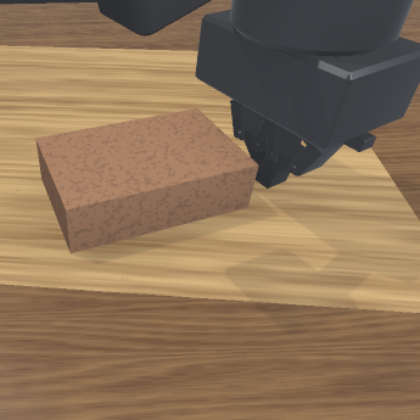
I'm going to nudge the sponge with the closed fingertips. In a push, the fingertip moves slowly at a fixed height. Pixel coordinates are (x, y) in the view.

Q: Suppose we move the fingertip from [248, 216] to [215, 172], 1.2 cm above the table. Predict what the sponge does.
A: It slides, and turns counterclockwise by about 30° (seen from above).
